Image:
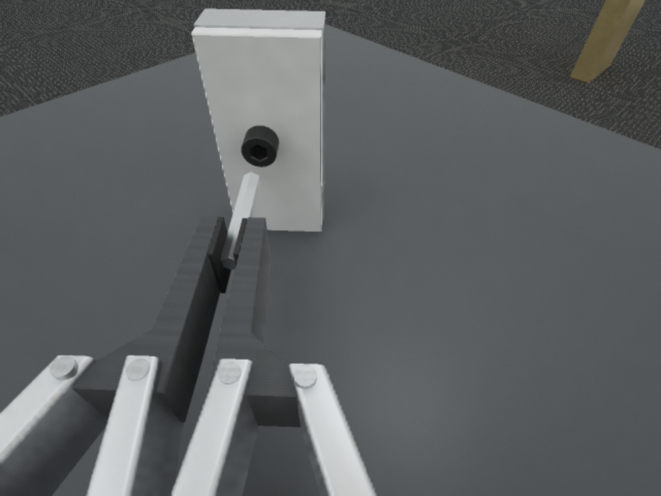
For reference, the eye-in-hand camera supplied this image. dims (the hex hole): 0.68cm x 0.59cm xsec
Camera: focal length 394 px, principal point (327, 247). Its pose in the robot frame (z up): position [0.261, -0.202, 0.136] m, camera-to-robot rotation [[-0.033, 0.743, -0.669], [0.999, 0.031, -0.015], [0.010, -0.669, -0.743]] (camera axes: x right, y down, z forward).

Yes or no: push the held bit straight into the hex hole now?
Yes. It's lined up and straight, so slide it straight in.

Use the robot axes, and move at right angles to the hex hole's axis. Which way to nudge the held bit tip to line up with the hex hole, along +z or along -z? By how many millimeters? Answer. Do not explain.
0.0 mm

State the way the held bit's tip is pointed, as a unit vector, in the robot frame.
[-1.00, 0.00, 0.00]

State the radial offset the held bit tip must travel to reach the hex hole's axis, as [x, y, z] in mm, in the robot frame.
[0.0, 0.0, 0.0]
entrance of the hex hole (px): (258, 153)
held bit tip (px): (252, 178)
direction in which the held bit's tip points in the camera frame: [0.03, -0.74, 0.67]
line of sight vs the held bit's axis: 40°
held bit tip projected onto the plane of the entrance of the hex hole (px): (258, 153)
